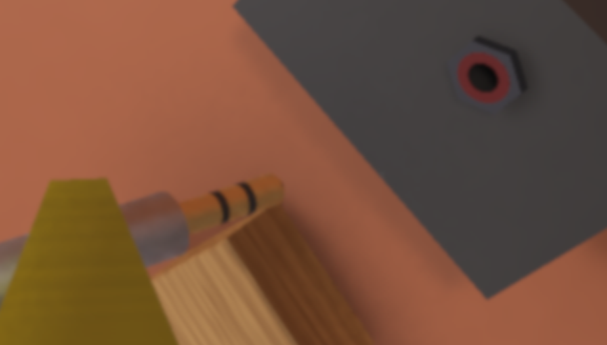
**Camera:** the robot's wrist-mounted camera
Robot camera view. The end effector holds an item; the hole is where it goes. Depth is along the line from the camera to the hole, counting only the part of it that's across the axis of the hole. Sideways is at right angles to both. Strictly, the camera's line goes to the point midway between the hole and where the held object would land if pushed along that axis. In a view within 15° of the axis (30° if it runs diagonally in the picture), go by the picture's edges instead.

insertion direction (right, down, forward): [0.70, -0.33, 0.63]
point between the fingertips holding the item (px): (81, 231)
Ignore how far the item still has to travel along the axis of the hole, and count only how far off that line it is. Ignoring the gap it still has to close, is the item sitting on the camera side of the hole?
No
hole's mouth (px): (483, 77)
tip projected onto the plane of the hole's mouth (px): (447, 63)
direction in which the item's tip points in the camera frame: [0.88, -0.20, 0.43]
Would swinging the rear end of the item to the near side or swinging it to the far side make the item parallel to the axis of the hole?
near side
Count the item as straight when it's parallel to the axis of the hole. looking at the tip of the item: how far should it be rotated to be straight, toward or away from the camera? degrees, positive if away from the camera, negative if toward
+9°
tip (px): (277, 187)
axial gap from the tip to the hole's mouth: 38.7 mm
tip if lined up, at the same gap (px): (316, 208)
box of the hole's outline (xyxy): [467, 62, 498, 92]
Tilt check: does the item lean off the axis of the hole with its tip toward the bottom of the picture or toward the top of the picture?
down
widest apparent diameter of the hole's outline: 34 px
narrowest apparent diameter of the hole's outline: 27 px
